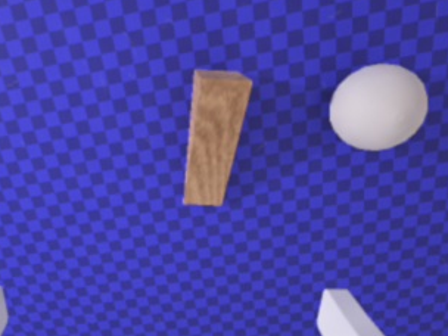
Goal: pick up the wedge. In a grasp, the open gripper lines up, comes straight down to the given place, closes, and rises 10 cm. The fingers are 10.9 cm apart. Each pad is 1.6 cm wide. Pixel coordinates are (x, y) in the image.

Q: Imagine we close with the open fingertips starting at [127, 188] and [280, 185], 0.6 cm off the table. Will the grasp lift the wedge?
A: Yes.
